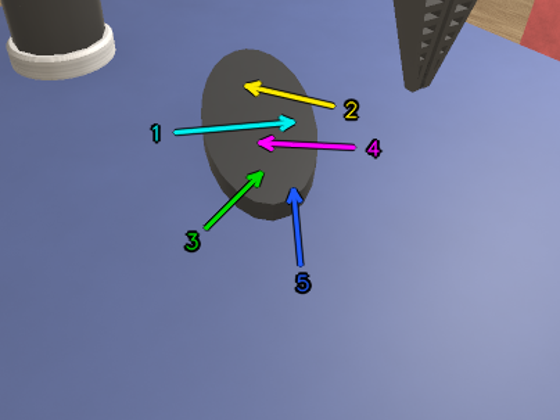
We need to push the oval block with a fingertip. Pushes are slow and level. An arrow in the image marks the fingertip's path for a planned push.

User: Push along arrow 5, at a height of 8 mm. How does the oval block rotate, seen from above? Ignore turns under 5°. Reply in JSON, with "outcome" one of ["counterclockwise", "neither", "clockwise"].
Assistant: {"outcome": "neither"}
